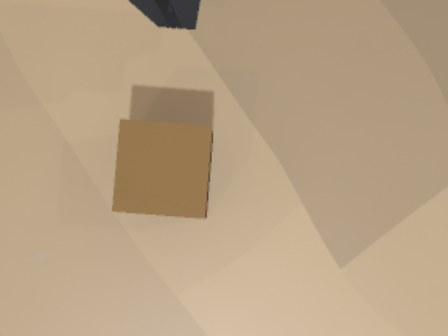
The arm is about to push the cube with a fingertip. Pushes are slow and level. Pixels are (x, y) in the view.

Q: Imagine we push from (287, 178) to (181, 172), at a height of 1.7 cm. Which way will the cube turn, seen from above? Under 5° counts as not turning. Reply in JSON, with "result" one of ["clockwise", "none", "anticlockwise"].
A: {"result": "none"}
